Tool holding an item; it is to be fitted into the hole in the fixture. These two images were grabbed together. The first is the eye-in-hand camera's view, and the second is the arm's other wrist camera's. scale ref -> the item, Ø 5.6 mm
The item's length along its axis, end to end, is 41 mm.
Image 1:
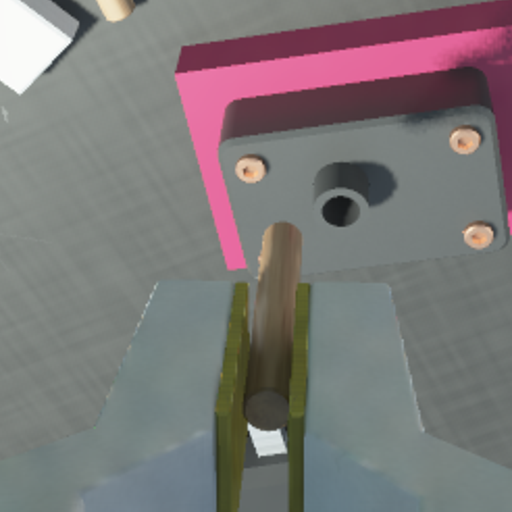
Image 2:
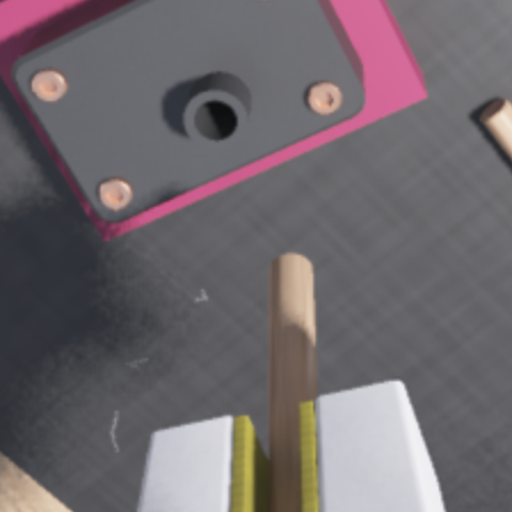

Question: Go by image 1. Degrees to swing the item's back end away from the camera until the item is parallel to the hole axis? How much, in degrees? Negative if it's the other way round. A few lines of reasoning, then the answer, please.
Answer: If it were straight, the item would be seen about 39° from end-on
It's seen about 27° from end-on
Its back end leans 39 - 27 = 12° towards the camera, so its tip points away from the camera
Answer: 12
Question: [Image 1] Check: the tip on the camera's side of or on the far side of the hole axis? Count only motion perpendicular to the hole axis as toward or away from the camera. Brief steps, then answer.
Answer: Image 1: tip at [282, 238], hole at [341, 211]
Image 2: tip at [290, 268], hole at [215, 120]
Let g be the gap along the axis, d the offset away from image 1's camera, and s the offset to the right in image 1
s ≈ -8.7 mm
In image 1 it looks 3.9 mm out along the axis: 0.61 g + 0.79 d + 0.03 s = 3.9
In image 2 it looks 16.2 mm out along the axis: 0.41 g - 0.8 d + 0.44 s = 16.2
Solving: g = 23.6 mm, d = -12.9 mm
Answer: camera's side
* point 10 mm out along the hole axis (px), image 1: [340, 250]
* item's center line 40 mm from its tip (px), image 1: [268, 406]
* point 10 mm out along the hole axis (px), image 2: [208, 149]
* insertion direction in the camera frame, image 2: [0.05, -0.35, 0.94]
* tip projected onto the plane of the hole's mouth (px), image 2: [296, 185]
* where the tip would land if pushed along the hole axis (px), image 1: [290, 144]
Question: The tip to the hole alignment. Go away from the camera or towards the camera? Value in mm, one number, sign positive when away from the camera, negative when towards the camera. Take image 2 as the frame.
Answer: -8.5
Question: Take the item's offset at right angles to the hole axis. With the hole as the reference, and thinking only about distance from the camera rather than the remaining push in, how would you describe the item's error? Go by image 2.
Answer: Further from the camera than the target
